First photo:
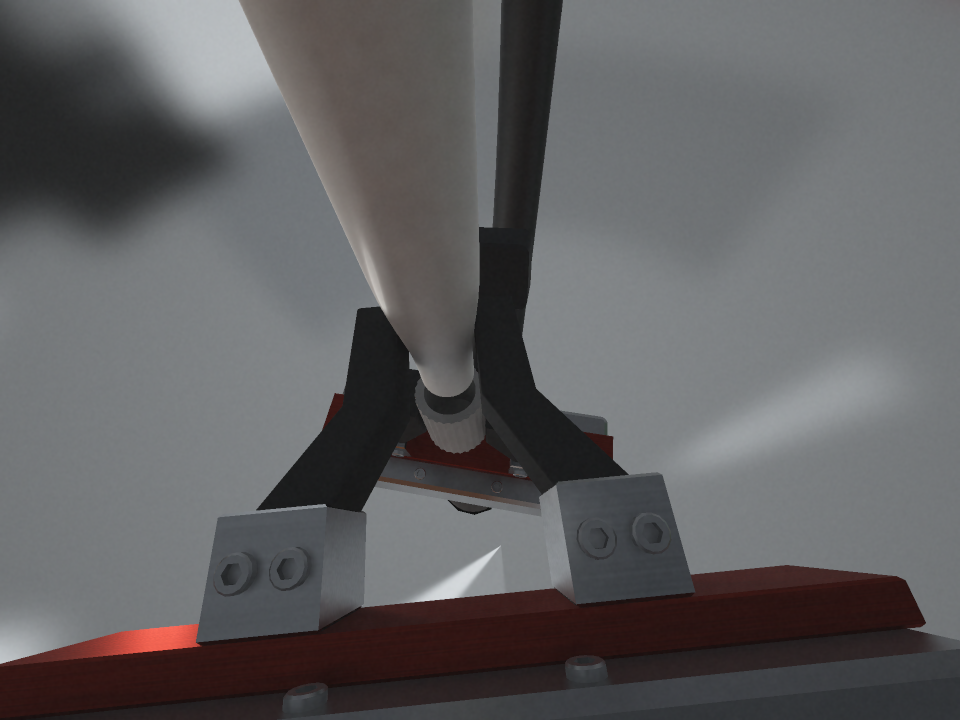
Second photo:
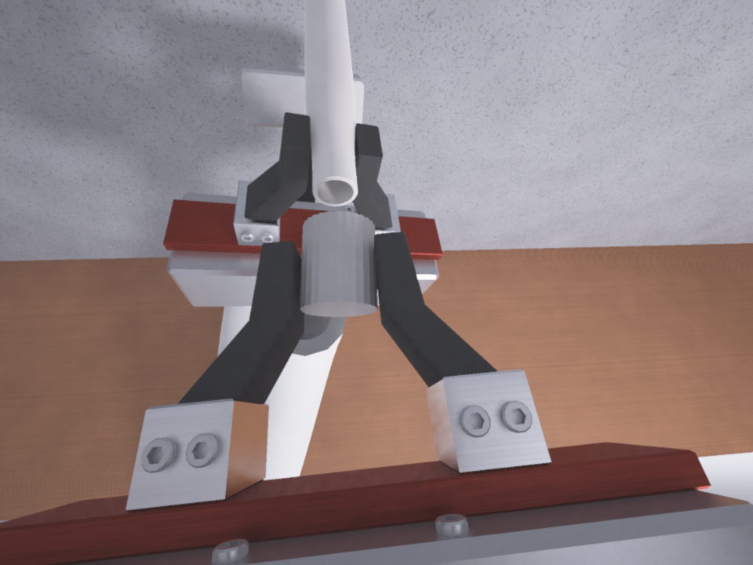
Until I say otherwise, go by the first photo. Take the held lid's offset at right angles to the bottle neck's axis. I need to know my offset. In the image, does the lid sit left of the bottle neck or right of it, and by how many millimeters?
Left of it, 0.7 mm
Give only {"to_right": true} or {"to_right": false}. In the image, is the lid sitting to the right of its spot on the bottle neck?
{"to_right": false}
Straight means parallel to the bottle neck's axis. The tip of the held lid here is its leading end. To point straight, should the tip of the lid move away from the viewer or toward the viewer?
toward
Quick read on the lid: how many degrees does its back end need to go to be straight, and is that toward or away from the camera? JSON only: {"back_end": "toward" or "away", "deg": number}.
{"back_end": "away", "deg": 8}
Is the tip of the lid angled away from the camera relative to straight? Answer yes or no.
yes
